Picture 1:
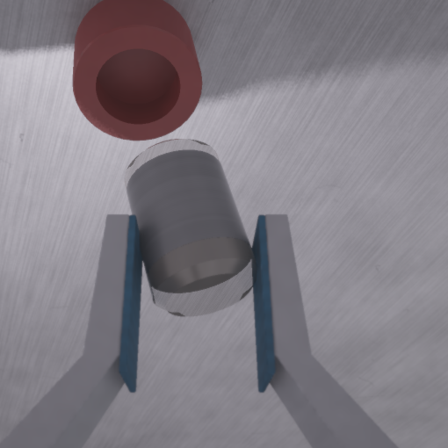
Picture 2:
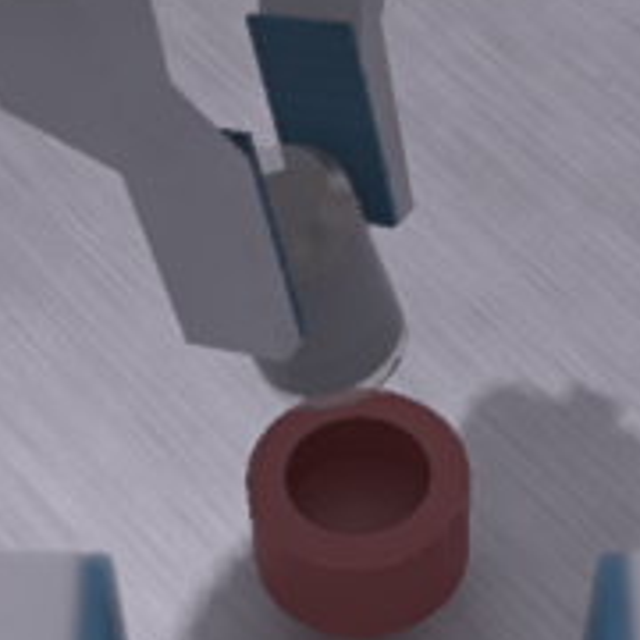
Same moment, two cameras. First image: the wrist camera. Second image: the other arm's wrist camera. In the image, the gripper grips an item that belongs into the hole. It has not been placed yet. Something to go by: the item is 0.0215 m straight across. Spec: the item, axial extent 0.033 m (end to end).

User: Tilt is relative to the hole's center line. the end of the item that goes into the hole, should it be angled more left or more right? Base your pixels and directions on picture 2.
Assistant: left
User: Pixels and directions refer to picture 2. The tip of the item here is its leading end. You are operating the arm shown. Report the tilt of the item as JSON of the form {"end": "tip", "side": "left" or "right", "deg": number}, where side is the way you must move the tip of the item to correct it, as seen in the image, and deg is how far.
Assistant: {"end": "tip", "side": "left", "deg": 14}
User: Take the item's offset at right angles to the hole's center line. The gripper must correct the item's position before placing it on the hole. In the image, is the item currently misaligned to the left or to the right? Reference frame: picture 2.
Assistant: To the left
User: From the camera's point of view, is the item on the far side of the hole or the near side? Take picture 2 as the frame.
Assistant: The near side
